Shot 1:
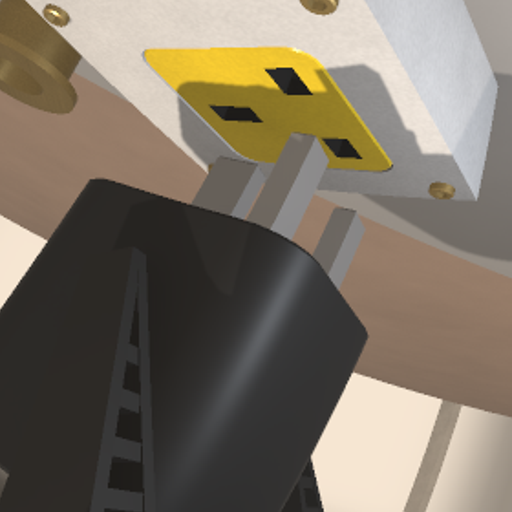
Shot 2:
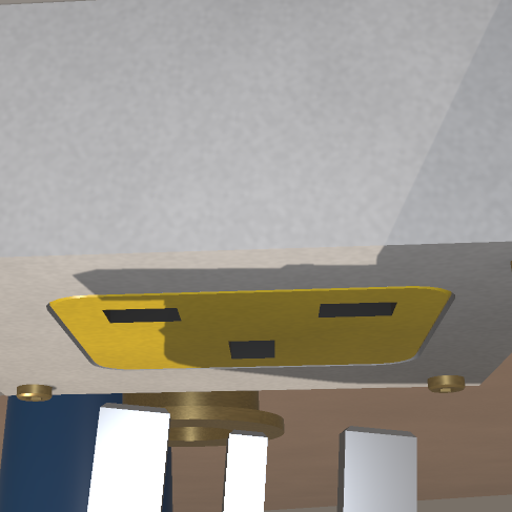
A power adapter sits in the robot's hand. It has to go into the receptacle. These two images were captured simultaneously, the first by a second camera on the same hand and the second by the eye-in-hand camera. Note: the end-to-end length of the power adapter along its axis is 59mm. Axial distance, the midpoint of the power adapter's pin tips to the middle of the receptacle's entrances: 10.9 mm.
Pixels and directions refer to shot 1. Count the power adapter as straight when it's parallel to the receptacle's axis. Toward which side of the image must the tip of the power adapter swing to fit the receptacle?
Left
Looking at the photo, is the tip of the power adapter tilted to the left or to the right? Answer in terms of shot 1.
To the right.
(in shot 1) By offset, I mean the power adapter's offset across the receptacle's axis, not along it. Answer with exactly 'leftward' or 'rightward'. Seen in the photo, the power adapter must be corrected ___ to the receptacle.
leftward
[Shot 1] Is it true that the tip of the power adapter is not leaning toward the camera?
Yes
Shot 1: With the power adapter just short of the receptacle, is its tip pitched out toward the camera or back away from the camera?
Back away from the camera
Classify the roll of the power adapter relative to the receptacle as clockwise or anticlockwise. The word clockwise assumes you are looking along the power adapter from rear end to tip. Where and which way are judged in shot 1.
clockwise
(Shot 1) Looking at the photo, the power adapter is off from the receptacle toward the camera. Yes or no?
Yes
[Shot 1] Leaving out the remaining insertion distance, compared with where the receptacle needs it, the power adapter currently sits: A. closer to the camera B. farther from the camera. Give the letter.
A
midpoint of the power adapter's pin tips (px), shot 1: [281, 173]
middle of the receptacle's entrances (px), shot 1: [270, 115]
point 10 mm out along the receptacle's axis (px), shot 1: [250, 165]
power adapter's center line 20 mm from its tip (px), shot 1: [224, 279]
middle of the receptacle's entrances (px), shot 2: [251, 334]
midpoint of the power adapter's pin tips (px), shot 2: [250, 427]
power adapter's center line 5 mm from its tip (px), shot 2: [247, 480]
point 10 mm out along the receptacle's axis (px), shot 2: [254, 428]
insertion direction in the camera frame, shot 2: [-0.01, -0.89, 0.45]
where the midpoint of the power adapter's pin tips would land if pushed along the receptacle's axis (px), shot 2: [247, 320]
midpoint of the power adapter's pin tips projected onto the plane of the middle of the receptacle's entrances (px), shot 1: [301, 116]
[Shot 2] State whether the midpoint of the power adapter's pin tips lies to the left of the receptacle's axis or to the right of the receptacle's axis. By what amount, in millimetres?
0 mm
